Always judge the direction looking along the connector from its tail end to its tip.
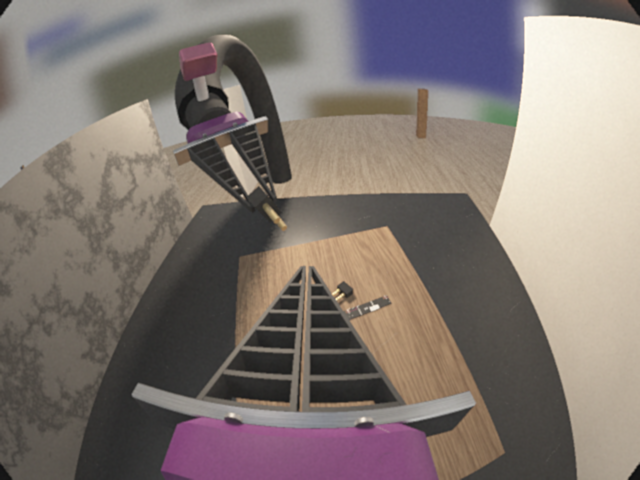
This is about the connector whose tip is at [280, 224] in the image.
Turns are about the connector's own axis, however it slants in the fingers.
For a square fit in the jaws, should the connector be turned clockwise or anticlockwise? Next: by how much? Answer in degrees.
anticlockwise, 23°

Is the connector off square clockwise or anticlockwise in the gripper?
clockwise
